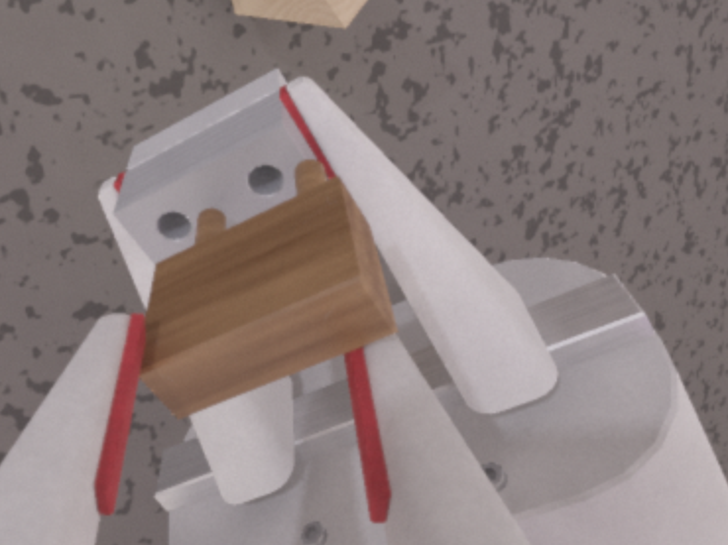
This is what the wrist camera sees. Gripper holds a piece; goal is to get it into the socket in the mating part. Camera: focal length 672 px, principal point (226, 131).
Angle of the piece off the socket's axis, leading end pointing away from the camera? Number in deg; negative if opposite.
-0.3

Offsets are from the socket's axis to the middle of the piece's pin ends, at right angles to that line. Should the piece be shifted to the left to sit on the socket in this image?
Yes

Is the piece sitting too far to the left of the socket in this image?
No

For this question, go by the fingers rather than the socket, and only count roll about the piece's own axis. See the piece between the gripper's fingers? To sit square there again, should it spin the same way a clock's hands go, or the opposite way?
It should spin the same way as a clock's hands, by 31.5°.

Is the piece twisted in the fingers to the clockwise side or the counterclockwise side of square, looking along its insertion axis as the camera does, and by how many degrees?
the counterclockwise side, 31.5 degrees

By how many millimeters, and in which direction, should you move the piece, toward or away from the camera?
3.8 mm away from the camera

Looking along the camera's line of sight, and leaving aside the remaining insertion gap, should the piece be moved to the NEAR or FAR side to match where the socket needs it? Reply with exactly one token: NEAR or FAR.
FAR

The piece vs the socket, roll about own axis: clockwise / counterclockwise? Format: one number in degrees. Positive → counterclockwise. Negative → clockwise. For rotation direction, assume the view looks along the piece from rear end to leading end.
0.0
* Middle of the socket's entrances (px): (218, 204)
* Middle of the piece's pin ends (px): (259, 194)
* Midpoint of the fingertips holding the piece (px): (243, 327)
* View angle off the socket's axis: 34.0 degrees
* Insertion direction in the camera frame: [0.03, -0.47, 0.88]
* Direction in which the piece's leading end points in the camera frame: [0.03, -0.47, 0.88]
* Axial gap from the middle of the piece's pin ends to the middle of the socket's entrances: 2.5 mm
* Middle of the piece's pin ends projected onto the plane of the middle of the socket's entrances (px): (259, 186)
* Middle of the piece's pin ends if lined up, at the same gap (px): (217, 213)
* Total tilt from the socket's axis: 0.3 degrees
